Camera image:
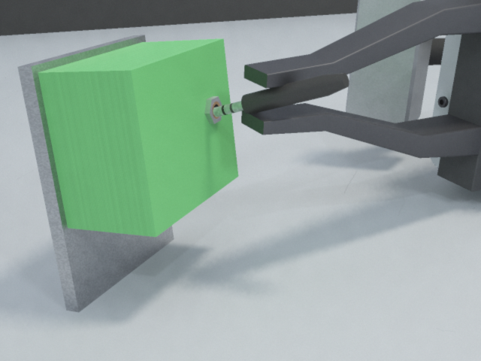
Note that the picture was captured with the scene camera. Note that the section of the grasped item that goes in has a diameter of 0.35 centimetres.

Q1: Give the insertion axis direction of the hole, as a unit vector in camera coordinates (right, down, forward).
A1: [-0.89, -0.05, 0.45]
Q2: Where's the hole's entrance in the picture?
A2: [216, 110]
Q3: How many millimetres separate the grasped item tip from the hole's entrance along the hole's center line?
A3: 1.4 mm
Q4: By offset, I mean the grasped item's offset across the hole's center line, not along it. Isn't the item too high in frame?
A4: No
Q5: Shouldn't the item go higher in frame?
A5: Yes
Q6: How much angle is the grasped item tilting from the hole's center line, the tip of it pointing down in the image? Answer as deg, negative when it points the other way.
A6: 12
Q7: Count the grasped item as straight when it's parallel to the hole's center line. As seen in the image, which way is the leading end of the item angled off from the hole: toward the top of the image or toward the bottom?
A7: bottom
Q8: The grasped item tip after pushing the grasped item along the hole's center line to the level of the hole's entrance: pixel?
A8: [211, 112]
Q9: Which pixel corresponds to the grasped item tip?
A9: [215, 112]
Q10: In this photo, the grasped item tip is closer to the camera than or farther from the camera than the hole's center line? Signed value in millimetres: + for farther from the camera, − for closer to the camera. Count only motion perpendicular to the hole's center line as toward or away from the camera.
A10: -3.7
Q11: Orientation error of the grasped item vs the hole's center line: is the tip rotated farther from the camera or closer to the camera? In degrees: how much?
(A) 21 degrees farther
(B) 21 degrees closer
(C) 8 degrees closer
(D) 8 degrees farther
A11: D
